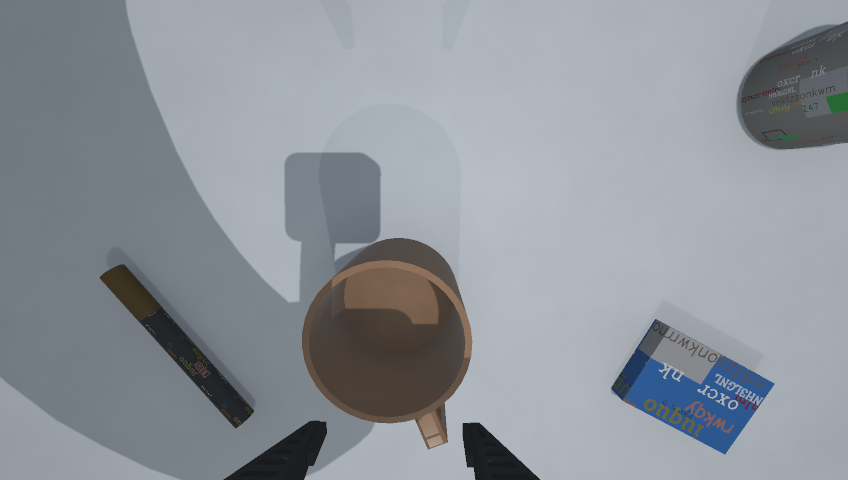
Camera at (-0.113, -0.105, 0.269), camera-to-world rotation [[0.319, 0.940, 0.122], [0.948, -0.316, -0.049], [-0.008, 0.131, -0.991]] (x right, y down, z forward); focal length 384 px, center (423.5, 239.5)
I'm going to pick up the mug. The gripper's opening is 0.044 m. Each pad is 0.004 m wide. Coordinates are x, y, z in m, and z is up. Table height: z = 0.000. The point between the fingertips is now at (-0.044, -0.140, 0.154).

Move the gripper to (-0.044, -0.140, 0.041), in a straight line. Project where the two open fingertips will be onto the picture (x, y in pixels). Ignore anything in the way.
(374, 315) and (445, 315)

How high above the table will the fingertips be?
0.041 m

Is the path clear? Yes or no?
No
